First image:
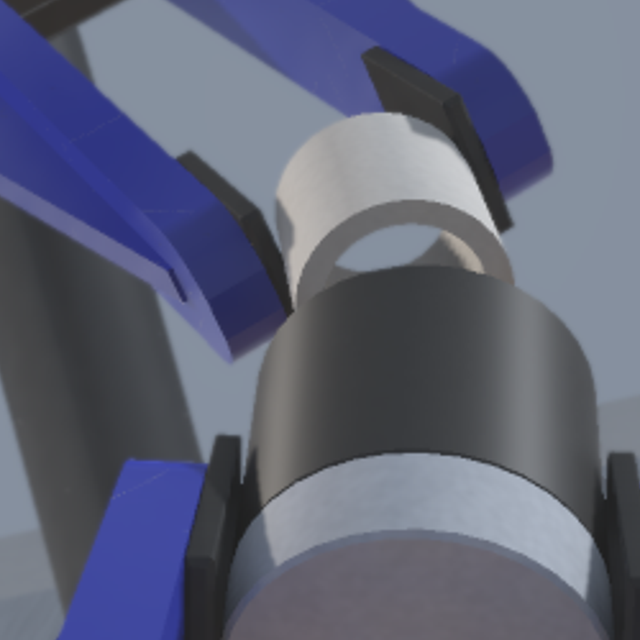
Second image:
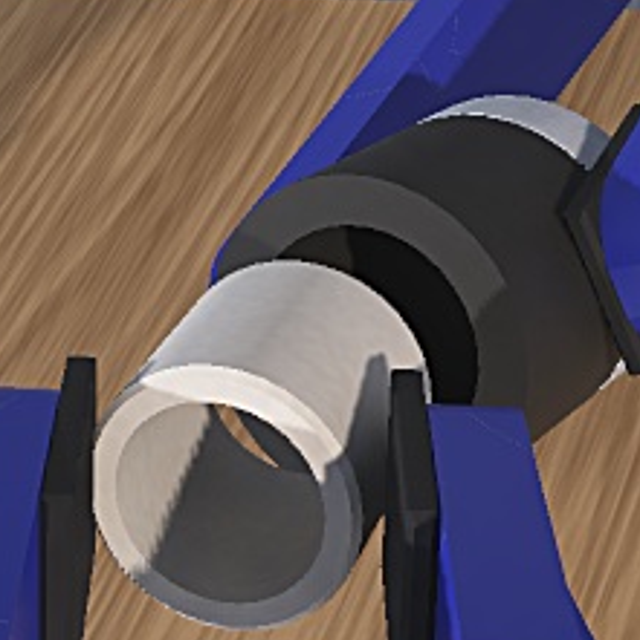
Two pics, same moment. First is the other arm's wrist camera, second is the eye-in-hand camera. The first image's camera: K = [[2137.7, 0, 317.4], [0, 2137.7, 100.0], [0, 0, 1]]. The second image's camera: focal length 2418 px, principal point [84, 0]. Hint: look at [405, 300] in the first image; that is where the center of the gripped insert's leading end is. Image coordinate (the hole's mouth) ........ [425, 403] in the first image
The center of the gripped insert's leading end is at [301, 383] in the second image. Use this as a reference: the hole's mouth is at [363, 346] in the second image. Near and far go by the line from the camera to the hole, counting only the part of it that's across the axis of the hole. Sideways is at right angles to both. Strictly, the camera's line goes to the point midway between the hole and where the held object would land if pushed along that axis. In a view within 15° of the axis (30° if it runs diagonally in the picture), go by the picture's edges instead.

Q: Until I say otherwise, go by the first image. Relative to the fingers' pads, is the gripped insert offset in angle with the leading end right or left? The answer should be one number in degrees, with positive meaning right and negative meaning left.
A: -17
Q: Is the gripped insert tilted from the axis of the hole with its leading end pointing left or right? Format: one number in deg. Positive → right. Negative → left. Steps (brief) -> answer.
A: Leading end at [405, 300]
10 mm back along its center line: [384, 234]
If it were straight, that would be at [409, 217]
The difference has a component of 24.1 px left
At about 13.95 px/mm, that's 24.1 / 13.95 = 1.7 mm
Its back end leans asin(1.7 / 10) = 10° that way, so its leading end points right
So: 10
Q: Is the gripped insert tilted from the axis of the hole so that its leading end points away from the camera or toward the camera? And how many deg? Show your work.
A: Leading end at [405, 300]
10 mm back along its center line: [384, 234]
If it were straight, that would be at [409, 217]
The difference has a component of 16.3 px away from the camera
At about 11.57 px/mm, that's 16.3 / 11.57 = 1.4 mm
Its back end leans asin(1.4 / 10) = 8° that way, so its leading end points toward the camera
So: 8° toward
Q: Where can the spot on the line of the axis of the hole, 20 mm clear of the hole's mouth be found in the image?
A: [431, 227]
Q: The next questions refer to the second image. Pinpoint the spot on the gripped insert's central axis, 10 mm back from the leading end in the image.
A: [249, 459]
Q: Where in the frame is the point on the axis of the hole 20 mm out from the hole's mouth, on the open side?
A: [194, 452]
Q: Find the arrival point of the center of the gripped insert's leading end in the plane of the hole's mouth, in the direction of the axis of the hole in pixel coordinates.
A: [382, 333]
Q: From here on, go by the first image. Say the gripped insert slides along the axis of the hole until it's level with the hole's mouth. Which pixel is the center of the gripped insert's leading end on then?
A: [400, 395]
